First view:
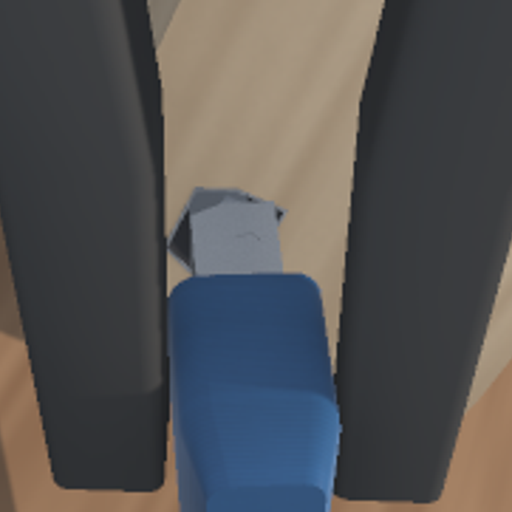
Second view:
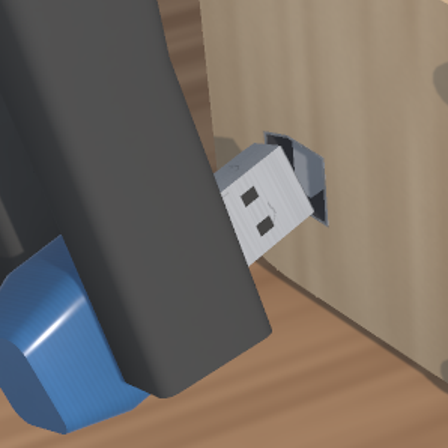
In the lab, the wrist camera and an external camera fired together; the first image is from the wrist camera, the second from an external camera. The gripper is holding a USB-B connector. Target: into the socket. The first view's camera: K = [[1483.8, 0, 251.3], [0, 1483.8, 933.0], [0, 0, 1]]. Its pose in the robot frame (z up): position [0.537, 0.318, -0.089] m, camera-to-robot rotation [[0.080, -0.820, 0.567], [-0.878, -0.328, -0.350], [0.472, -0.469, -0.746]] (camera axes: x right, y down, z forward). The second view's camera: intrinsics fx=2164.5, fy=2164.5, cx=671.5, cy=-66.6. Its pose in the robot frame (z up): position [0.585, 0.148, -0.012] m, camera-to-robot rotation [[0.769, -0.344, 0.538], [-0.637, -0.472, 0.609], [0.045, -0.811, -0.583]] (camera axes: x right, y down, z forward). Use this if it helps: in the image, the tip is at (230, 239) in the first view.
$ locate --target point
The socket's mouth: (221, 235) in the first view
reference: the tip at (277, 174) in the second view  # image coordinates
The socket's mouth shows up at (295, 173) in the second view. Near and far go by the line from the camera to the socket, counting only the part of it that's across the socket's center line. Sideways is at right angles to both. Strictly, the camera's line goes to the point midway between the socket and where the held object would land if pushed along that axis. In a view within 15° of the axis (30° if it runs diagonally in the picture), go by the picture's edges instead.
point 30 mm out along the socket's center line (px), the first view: (258, 474)
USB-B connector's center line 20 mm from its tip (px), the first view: (250, 410)
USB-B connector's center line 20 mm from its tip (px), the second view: (126, 296)
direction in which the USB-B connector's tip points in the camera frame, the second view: [0.60, -0.51, 0.62]
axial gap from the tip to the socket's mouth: 2.4 mm
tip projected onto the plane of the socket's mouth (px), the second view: (294, 163)
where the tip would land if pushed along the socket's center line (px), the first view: (228, 222)

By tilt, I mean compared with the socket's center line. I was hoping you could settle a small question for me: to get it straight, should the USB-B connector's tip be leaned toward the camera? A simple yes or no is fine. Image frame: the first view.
No

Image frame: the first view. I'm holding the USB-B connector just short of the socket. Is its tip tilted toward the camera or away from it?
Toward the camera.

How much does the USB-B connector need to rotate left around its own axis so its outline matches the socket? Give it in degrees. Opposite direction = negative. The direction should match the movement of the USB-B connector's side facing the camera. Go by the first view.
-27

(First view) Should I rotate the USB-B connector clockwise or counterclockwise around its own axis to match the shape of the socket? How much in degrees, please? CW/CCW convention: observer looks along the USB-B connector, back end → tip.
27° clockwise

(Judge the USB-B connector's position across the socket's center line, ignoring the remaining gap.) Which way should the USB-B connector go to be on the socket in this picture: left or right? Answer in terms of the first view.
left

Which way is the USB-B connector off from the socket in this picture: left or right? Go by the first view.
right

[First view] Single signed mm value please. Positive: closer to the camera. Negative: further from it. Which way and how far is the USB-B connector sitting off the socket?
1.2

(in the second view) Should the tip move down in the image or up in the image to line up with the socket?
down

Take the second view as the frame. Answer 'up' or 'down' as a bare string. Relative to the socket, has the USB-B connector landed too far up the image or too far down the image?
up
